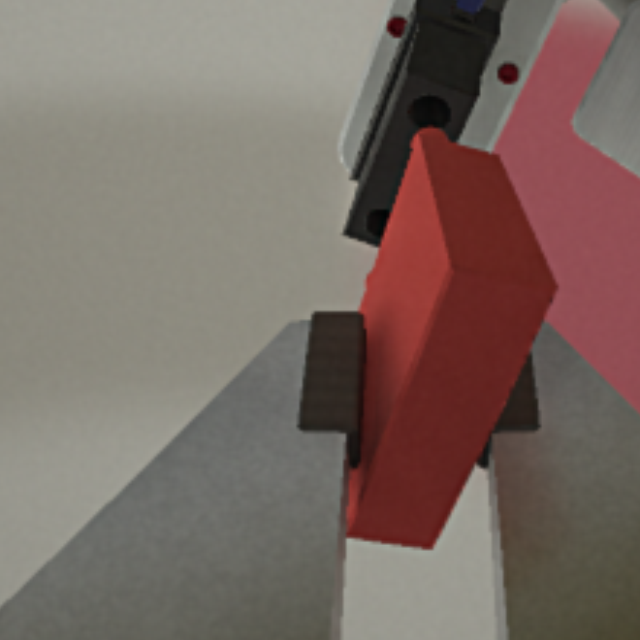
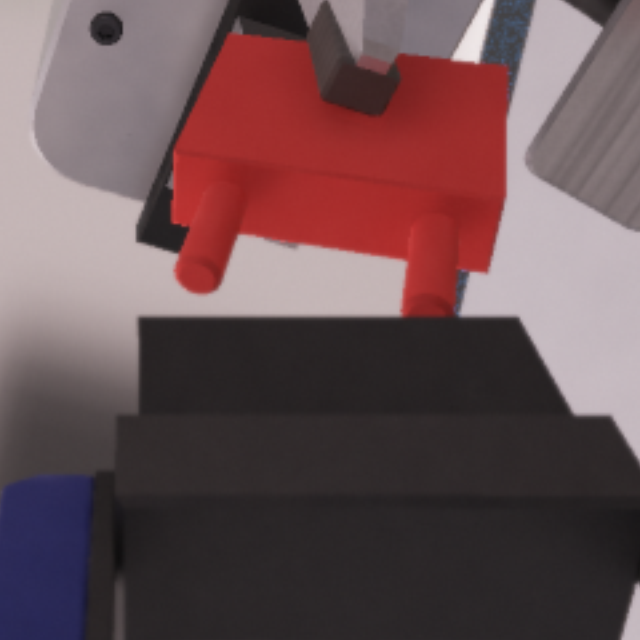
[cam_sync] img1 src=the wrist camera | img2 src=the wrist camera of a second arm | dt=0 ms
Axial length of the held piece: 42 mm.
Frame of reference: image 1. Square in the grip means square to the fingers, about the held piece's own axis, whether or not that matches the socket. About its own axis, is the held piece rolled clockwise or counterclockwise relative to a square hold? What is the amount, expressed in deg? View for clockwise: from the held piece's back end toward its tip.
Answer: clockwise, 18°

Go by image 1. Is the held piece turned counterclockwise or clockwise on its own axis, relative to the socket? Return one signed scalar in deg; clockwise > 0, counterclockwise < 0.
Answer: -1

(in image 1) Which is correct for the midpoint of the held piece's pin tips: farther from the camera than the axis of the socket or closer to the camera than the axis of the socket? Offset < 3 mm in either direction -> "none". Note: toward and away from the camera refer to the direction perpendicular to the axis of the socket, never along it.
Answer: none

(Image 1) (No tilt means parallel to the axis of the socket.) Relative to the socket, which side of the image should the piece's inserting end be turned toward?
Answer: Right

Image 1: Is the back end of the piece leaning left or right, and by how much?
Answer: Right, 10°

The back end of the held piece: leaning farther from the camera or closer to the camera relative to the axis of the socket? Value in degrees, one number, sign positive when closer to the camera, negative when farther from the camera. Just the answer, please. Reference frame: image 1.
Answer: 14
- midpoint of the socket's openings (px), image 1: (405, 172)
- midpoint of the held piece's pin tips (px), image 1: (405, 213)
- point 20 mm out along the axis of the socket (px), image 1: (381, 270)
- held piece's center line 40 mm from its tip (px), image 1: (438, 415)
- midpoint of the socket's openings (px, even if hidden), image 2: (321, 363)
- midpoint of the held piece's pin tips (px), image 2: (308, 298)
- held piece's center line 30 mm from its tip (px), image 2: (348, 132)
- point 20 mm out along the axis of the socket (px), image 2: (291, 247)
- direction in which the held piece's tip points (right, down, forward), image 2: [-0.28, 0.55, -0.78]
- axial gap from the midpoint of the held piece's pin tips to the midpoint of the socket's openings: 8 mm
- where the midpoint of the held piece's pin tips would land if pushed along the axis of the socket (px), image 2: (323, 351)
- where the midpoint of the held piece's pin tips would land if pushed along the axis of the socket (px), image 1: (413, 175)

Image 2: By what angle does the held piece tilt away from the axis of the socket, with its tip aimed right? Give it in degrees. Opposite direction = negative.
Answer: -17
